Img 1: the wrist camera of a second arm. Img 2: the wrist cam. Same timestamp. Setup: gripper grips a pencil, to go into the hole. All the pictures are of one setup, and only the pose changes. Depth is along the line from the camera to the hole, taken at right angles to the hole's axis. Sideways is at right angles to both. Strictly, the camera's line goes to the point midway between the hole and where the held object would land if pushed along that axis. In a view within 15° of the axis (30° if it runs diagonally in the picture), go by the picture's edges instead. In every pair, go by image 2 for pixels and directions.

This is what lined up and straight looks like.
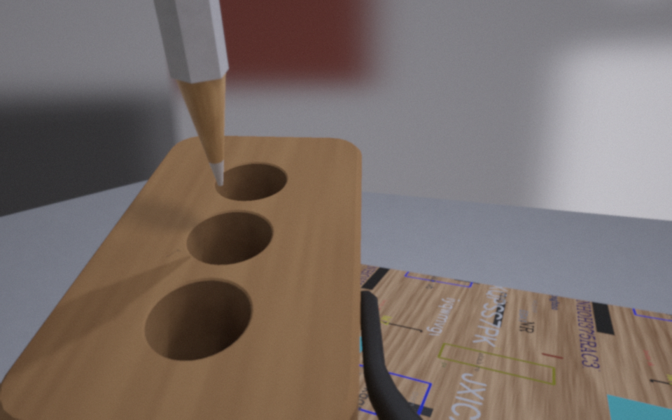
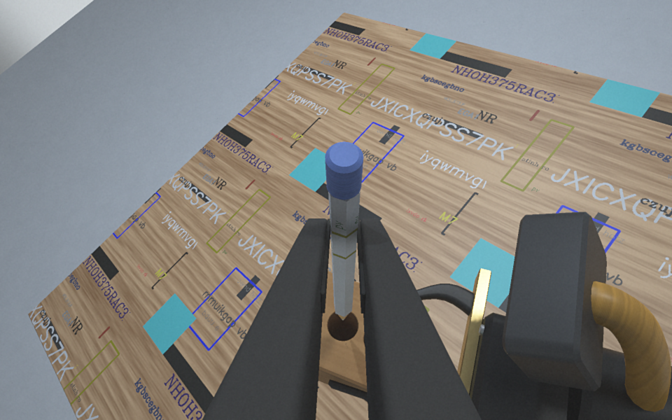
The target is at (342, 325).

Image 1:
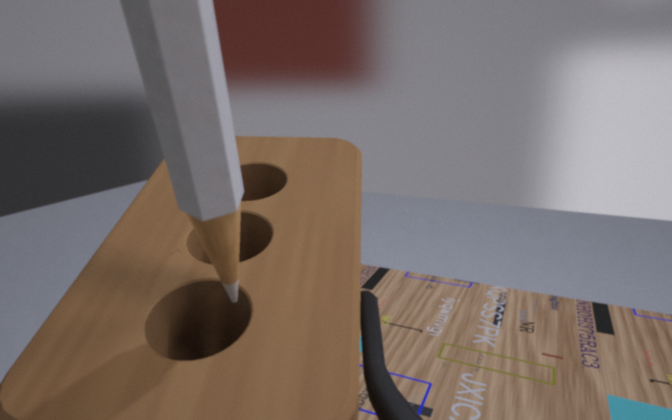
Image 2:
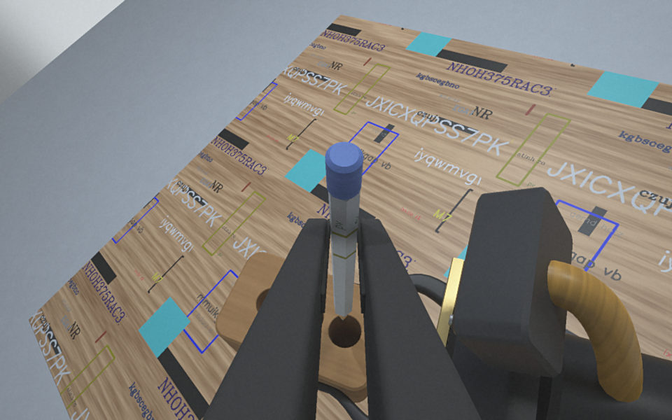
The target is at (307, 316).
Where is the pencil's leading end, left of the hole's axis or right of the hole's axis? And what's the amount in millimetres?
right, 16 mm

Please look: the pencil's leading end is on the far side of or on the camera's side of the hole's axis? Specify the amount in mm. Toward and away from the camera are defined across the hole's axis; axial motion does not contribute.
camera's side, 5 mm

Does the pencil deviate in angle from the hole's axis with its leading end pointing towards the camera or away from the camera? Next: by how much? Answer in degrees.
away, 1.5 degrees

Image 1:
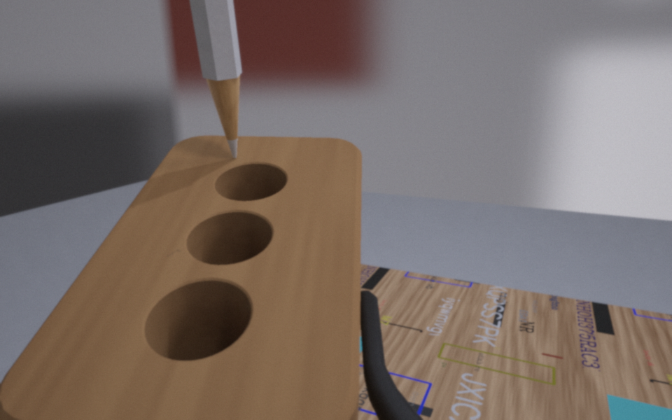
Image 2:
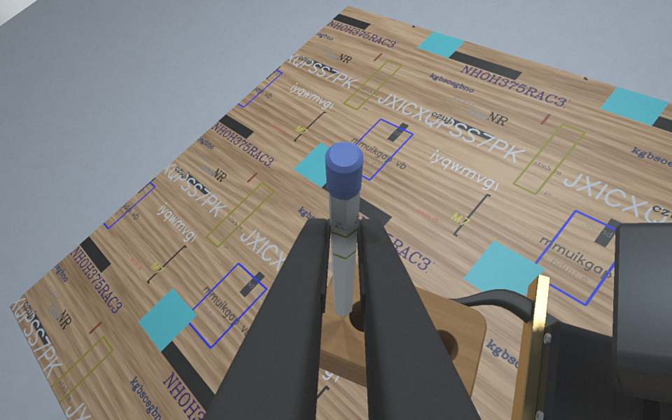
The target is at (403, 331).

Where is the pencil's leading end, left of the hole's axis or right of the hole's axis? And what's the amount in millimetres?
left, 27 mm

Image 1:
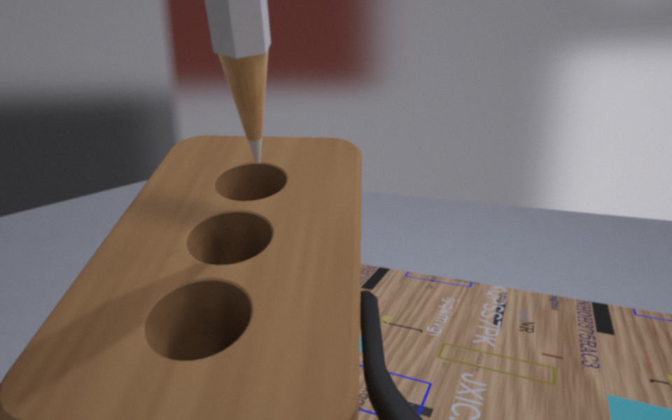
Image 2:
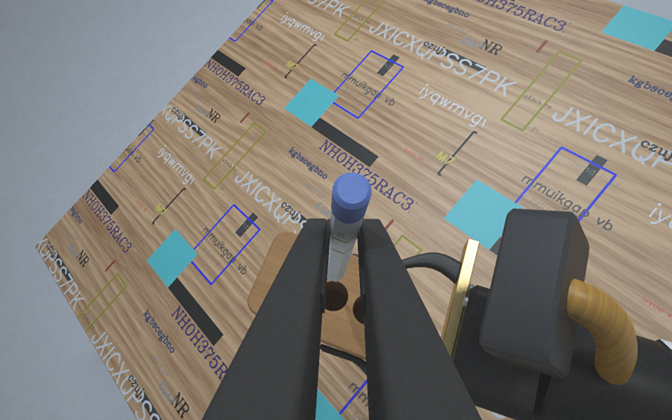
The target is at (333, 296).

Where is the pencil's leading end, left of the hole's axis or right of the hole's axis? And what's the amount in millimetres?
0 mm

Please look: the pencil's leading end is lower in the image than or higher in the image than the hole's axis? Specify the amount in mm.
higher, 6 mm

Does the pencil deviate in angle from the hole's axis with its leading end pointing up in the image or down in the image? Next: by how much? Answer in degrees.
up, 0.8 degrees

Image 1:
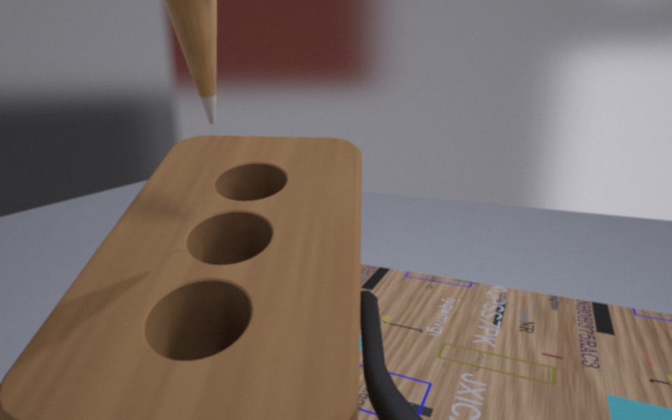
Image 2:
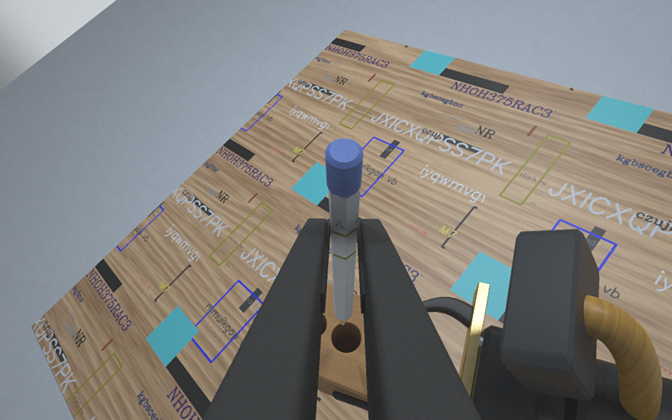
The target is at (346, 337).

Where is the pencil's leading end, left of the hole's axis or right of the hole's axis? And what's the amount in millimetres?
left, 2 mm

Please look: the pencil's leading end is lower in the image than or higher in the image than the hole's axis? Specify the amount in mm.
higher, 1 mm

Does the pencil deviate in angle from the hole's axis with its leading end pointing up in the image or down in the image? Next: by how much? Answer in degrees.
0.0 degrees

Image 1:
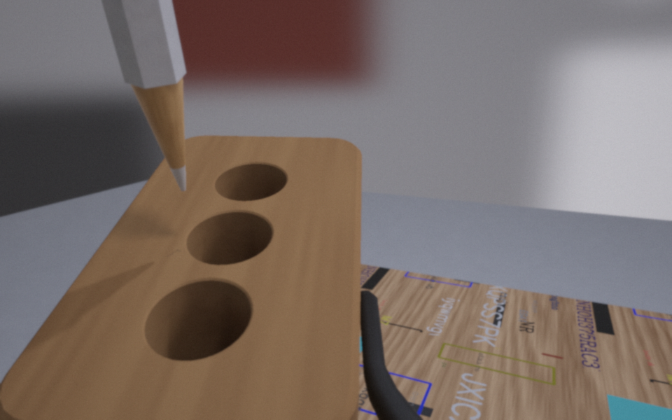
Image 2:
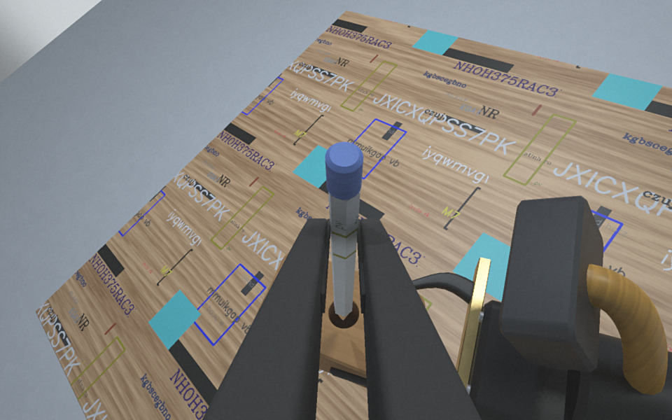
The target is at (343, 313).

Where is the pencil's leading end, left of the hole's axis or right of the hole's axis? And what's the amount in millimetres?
left, 1 mm

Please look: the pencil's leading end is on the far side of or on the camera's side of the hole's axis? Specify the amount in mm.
camera's side, 6 mm

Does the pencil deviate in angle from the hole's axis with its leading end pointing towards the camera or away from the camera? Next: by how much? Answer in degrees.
away, 0.1 degrees
